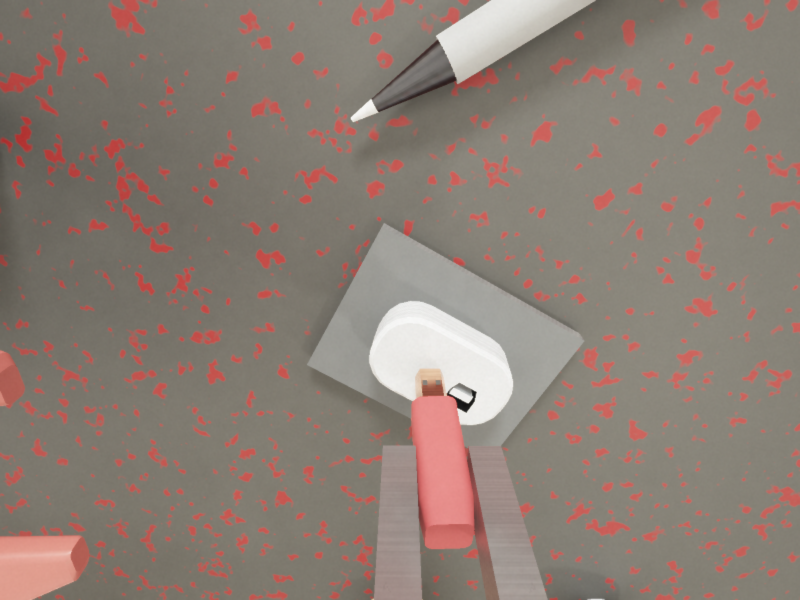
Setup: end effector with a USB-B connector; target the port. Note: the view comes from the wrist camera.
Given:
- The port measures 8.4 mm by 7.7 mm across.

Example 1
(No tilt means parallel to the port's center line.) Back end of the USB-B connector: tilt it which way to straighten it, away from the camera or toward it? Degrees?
Toward the camera, 14°

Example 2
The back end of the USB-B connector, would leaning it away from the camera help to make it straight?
No

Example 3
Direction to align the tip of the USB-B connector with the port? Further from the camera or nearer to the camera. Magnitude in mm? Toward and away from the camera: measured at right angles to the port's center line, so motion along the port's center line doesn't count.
7 mm further

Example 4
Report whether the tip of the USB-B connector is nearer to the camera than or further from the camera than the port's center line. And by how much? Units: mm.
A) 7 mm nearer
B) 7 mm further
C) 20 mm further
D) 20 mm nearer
A

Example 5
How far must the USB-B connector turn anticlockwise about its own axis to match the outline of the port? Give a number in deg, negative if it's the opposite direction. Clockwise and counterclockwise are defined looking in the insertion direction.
-28

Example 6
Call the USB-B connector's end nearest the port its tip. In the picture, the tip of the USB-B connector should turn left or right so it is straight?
right

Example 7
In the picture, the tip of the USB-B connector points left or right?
left

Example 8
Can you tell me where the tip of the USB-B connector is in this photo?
(429, 377)

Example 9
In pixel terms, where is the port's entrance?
(461, 397)

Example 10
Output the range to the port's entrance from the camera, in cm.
13.5 cm

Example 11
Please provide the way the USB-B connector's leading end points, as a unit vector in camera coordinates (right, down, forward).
[-0.04, -0.56, 0.83]

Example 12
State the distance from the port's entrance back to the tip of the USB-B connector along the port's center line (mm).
1

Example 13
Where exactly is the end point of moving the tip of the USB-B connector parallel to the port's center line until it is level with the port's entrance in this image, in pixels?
(429, 375)

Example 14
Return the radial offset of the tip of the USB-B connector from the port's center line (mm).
12
